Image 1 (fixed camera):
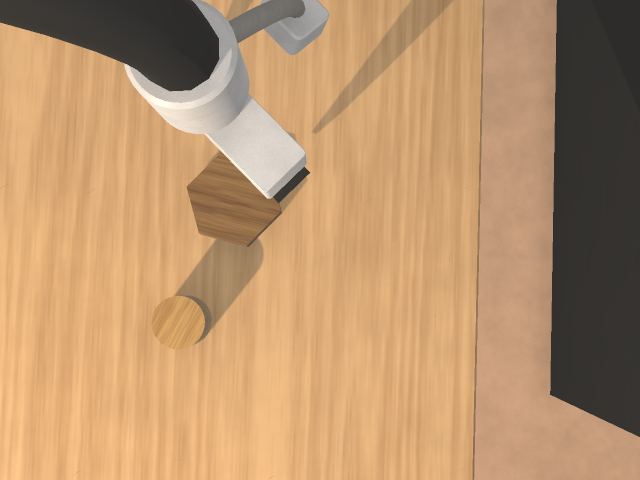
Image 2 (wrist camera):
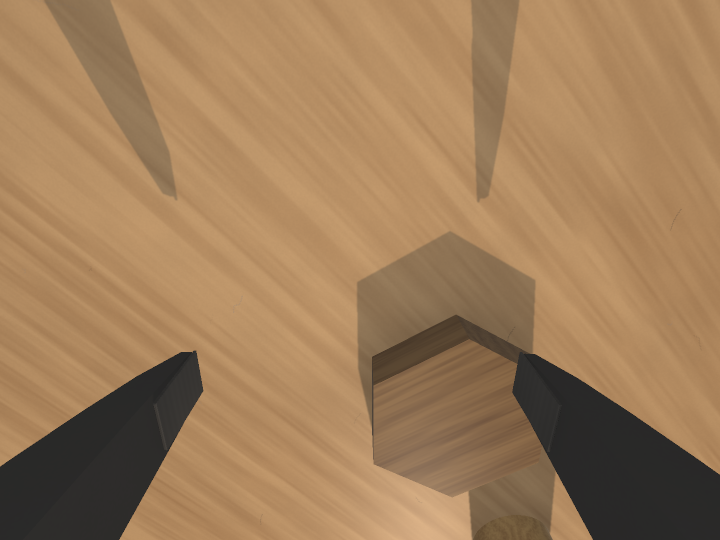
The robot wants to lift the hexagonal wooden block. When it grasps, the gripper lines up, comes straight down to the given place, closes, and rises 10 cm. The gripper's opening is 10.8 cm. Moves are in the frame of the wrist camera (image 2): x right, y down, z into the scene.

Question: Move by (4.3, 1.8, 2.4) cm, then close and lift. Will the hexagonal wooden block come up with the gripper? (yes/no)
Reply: yes
